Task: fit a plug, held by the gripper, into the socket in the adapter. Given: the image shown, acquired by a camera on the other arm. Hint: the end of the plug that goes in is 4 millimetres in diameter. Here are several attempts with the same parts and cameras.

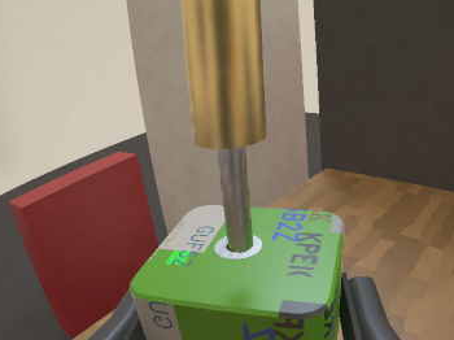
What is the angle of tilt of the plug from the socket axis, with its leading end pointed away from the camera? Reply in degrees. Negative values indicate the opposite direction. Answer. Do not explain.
0

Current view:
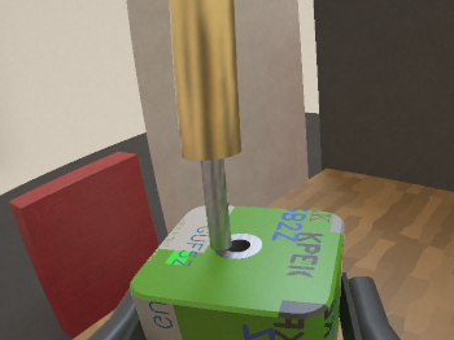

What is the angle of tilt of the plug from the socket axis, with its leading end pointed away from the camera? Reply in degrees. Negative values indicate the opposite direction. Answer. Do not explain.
-4

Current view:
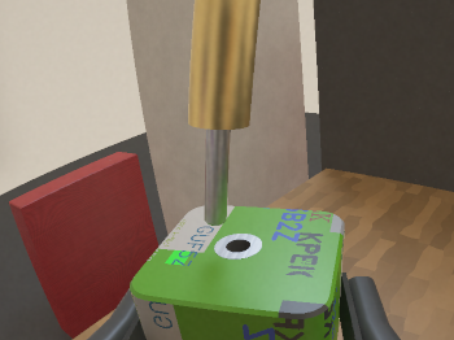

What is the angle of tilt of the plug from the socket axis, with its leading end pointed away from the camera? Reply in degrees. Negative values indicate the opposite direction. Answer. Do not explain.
-1

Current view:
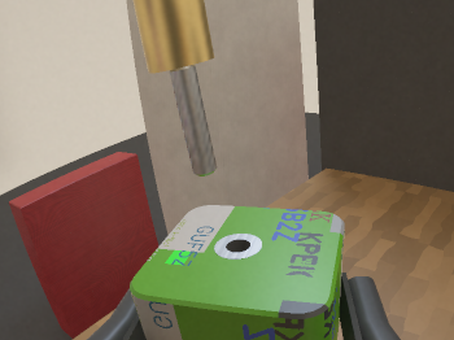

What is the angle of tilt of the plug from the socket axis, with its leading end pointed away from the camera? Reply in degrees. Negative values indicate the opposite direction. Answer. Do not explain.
0

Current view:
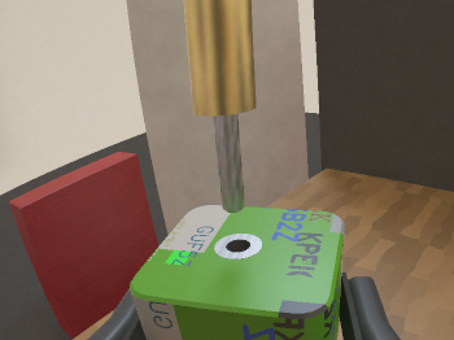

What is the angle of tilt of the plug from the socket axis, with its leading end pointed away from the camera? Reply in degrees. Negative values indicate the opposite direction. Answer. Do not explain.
0
